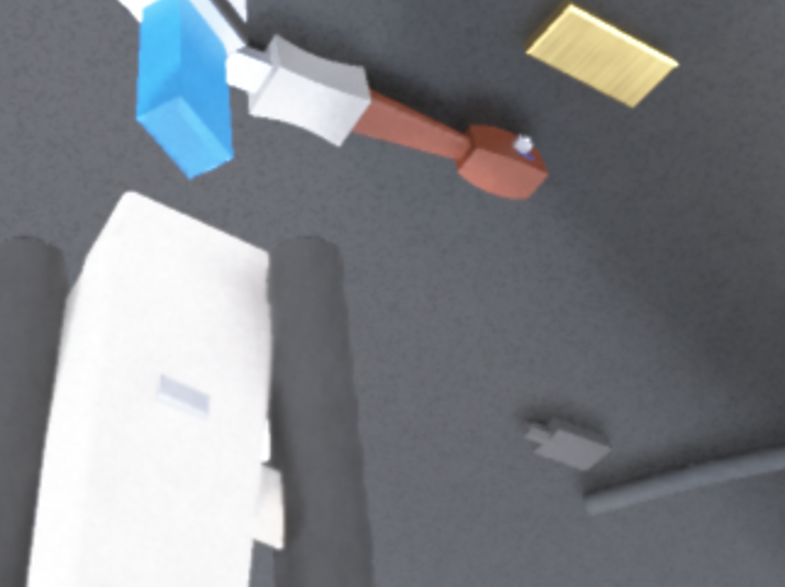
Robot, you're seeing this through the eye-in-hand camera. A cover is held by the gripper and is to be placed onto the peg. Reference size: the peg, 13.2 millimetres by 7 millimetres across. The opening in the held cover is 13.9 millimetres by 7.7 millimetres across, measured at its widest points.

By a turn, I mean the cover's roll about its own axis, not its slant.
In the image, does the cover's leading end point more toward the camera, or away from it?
away
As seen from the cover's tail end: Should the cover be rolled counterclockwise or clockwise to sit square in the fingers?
counterclockwise
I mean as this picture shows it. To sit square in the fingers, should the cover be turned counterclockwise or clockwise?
counterclockwise
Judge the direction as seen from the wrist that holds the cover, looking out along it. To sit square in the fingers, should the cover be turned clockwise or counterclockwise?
counterclockwise
